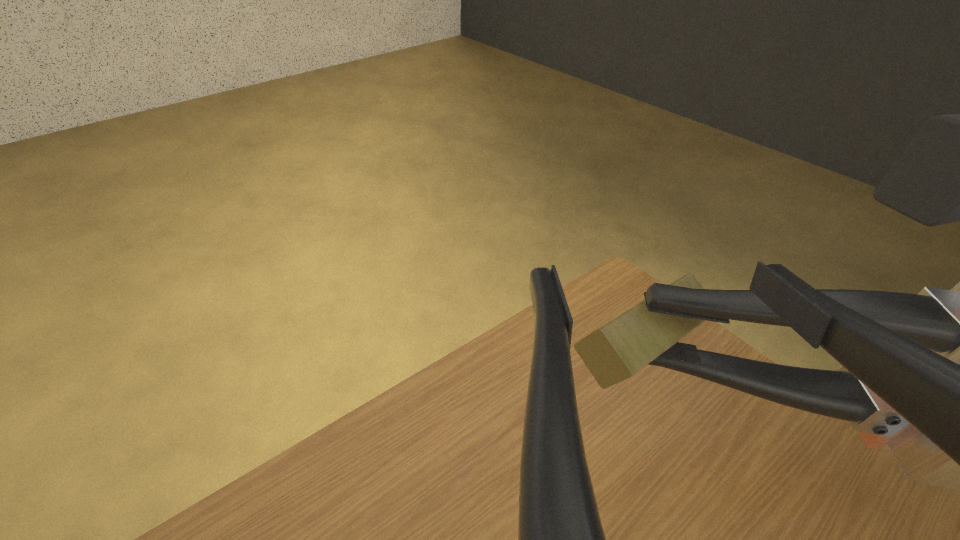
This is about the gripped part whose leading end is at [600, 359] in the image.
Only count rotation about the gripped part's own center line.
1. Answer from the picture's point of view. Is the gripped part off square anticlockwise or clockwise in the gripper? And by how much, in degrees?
22.9 degrees clockwise
